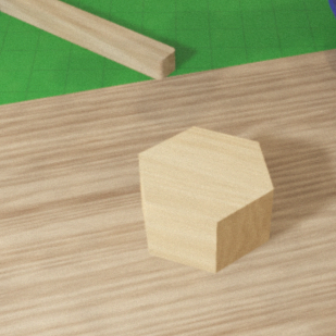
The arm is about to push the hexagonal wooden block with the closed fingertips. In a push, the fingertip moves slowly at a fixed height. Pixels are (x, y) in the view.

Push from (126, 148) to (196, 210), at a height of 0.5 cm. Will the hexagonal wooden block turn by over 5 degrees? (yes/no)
no
